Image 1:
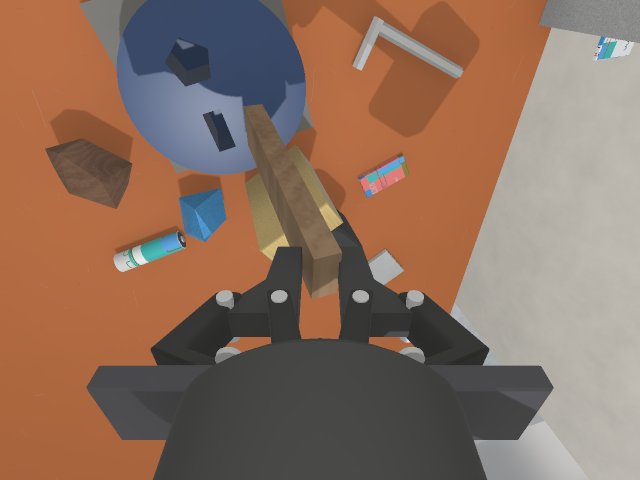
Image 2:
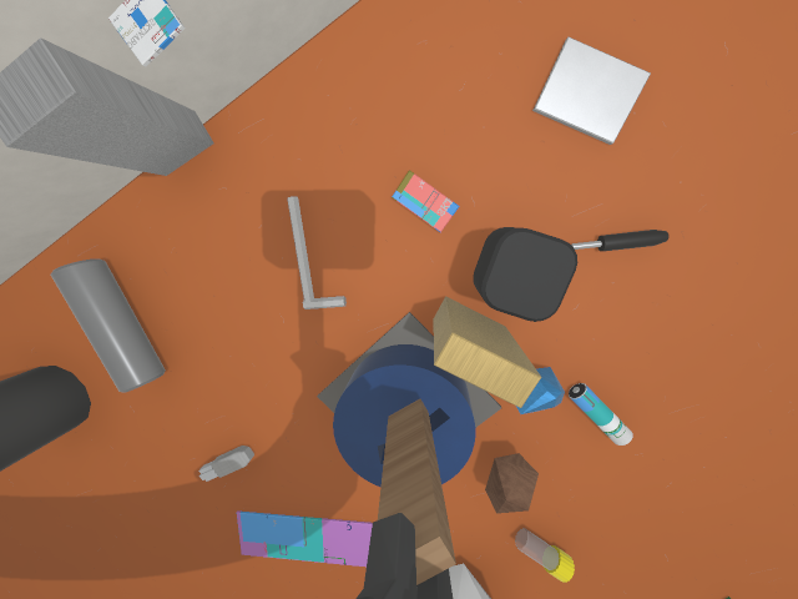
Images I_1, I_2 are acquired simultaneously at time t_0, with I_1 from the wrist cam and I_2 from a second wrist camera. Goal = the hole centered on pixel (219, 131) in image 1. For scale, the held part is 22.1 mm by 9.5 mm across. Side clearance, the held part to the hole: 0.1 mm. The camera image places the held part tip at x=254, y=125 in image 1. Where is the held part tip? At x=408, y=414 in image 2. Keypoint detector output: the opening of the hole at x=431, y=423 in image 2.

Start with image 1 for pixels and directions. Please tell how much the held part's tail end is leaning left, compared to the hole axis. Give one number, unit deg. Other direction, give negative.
-4

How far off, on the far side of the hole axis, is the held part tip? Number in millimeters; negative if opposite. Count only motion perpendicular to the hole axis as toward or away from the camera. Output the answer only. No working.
-4.1

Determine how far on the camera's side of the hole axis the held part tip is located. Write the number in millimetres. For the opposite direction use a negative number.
+4.1

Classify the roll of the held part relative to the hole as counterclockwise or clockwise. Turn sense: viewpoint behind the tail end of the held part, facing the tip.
Clockwise

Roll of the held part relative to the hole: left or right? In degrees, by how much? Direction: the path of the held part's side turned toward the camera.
14 deg right

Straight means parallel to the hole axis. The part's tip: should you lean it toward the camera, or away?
away

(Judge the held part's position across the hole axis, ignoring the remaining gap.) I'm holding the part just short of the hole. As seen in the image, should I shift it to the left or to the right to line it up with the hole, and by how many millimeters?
To the left, 18.9 mm

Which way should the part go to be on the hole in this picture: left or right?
left
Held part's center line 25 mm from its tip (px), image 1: x=266, y=150
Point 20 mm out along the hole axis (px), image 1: x=221, y=145
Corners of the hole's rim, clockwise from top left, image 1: x=202, y=114, x=220, y=108, x=236, y=146, x=219, y=152
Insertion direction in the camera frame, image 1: [-0.27, -0.60, 0.75]
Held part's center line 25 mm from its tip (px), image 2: x=409, y=434
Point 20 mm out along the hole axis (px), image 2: x=431, y=443
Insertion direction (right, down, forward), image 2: [0.09, -0.22, 0.97]
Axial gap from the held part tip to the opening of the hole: 12.0 mm
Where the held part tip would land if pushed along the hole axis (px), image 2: x=409, y=403
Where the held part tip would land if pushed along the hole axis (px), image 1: x=252, y=117
